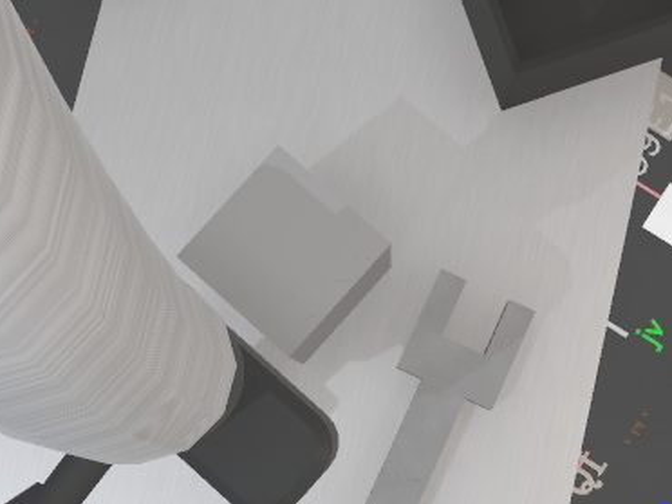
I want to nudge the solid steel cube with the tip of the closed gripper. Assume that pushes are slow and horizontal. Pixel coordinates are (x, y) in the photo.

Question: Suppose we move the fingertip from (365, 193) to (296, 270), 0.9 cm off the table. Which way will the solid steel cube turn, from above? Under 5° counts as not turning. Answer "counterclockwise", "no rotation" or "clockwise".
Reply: no rotation
